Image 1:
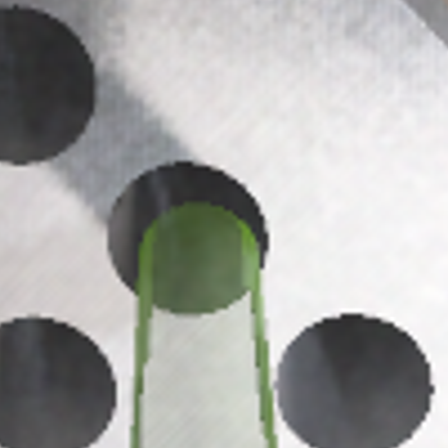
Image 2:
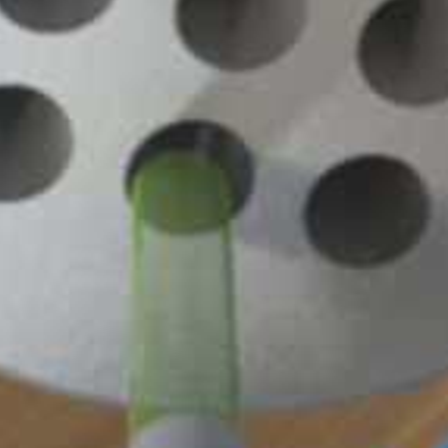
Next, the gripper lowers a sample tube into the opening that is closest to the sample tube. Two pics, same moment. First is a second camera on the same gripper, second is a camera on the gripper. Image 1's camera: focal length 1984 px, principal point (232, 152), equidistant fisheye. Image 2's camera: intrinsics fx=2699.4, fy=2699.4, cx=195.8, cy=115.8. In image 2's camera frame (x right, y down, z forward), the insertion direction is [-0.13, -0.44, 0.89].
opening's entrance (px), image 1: (187, 239)
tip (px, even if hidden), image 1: (199, 253)
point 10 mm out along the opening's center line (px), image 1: (171, 291)
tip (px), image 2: (180, 190)
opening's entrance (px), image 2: (190, 178)
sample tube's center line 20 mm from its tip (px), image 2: (182, 312)
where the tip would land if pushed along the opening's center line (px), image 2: (177, 180)
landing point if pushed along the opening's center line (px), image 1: (201, 245)
